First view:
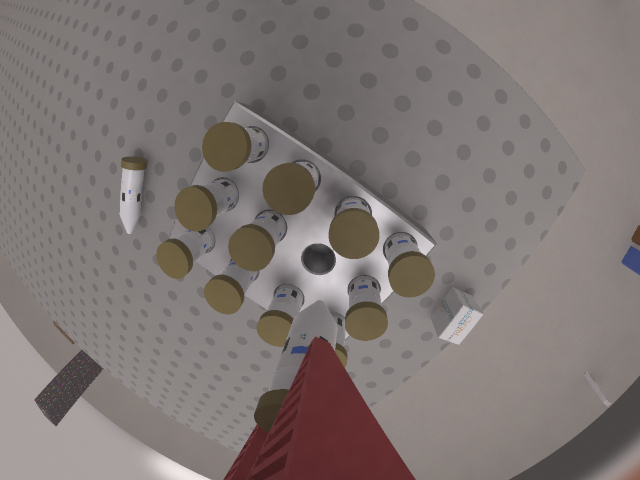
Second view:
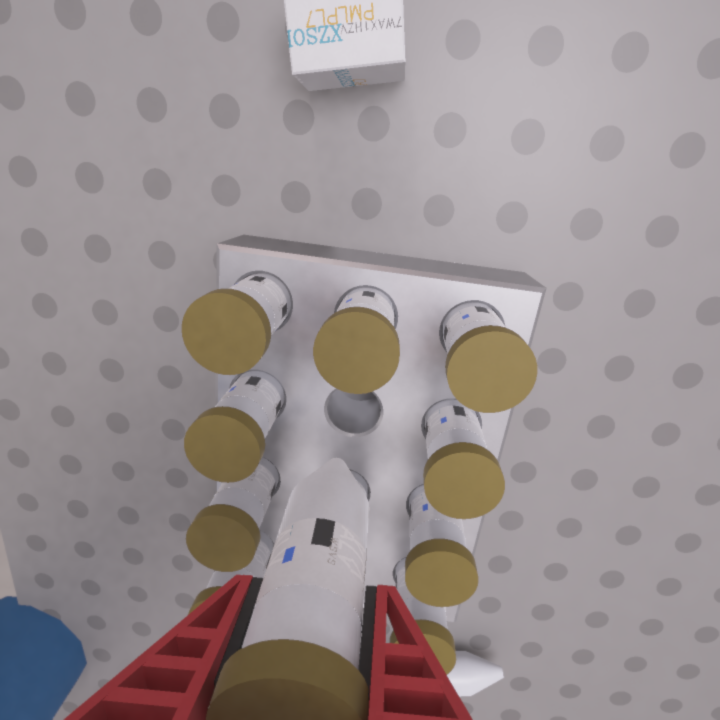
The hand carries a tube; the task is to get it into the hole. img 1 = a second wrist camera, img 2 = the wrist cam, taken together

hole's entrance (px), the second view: [353, 411]
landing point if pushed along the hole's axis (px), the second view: [352, 395]
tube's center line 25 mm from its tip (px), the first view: [312, 334]
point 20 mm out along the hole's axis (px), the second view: [348, 435]
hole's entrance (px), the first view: [318, 259]
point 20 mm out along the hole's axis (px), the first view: [314, 273]

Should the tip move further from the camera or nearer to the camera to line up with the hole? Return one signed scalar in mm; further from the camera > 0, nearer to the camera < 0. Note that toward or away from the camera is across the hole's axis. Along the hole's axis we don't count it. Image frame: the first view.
-1.6

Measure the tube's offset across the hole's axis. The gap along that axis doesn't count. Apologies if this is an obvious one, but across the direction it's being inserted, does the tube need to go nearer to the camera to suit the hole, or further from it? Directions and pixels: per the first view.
nearer
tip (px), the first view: [319, 304]
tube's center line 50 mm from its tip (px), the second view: [310, 607]
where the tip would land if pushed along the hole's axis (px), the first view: [327, 263]
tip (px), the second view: [336, 465]
